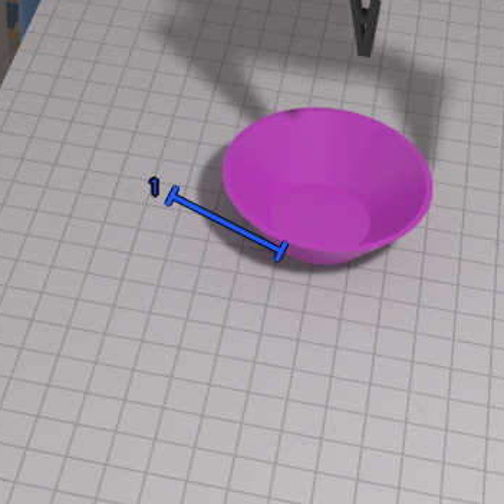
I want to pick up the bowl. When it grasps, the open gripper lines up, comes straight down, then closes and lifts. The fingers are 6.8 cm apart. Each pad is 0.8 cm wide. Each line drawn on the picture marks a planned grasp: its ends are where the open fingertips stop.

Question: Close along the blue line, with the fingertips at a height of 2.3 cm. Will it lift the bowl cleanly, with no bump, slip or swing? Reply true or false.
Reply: false
